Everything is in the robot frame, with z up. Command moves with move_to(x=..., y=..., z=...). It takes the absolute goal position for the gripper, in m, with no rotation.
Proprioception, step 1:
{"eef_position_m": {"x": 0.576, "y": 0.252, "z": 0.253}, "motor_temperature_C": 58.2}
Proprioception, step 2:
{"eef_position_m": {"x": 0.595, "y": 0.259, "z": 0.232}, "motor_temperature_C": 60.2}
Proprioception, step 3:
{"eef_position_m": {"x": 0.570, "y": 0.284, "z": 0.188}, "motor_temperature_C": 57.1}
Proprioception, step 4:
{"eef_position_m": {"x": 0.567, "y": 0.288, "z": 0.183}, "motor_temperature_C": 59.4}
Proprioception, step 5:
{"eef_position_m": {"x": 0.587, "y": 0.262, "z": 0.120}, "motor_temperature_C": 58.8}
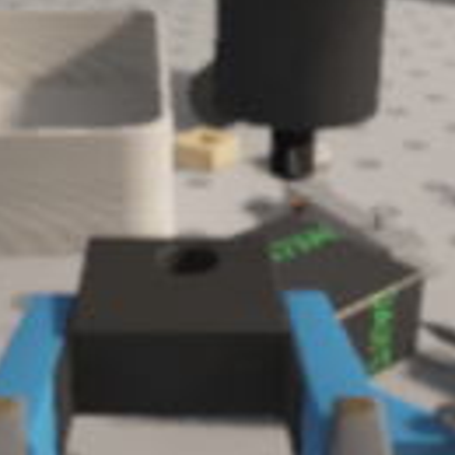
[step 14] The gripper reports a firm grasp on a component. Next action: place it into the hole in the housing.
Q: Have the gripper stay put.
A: move_to(x=0.587, y=0.262, z=0.120)

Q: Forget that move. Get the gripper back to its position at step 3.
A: move_to(x=0.570, y=0.284, z=0.188)

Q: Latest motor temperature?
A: 58.8 C
